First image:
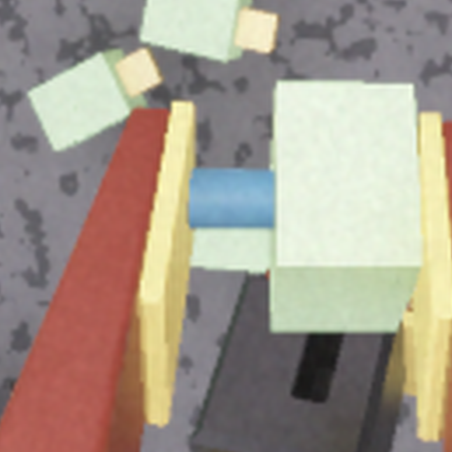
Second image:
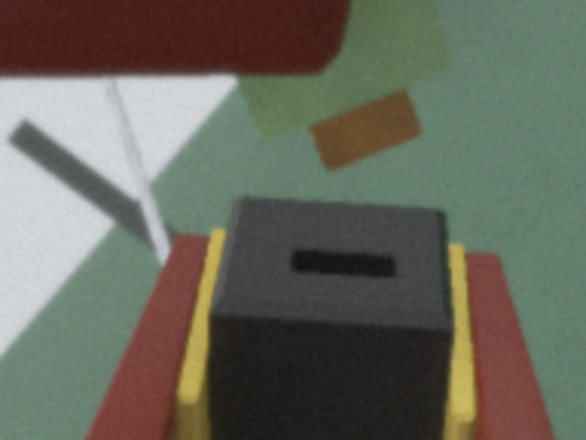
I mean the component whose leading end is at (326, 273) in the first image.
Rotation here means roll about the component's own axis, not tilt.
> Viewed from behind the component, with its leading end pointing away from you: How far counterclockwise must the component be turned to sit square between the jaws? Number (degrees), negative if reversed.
-3.1
